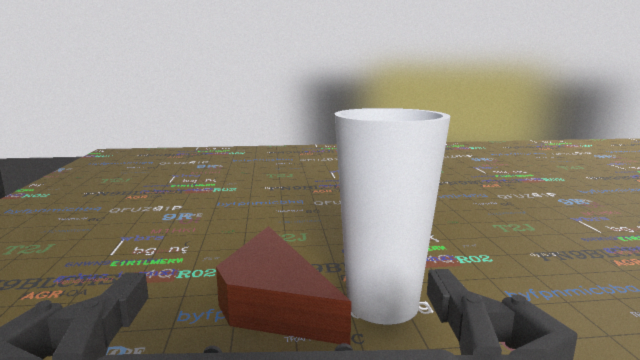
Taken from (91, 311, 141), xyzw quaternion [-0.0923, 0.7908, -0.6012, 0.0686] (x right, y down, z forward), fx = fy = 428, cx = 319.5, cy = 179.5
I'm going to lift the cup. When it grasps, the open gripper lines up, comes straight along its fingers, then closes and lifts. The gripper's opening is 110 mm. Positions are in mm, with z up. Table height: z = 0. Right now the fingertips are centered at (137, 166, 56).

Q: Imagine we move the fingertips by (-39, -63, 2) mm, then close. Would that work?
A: No

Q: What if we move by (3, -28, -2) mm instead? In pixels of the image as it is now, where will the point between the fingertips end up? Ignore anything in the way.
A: (300, 256)

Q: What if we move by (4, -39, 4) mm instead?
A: (304, 235)

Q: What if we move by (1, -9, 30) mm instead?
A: (290, 204)

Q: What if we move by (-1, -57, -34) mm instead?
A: (322, 289)

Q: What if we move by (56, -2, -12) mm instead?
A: (167, 291)

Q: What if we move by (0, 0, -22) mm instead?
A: (289, 332)

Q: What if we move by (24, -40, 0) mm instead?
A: (266, 238)

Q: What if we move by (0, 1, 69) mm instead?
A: (284, 106)
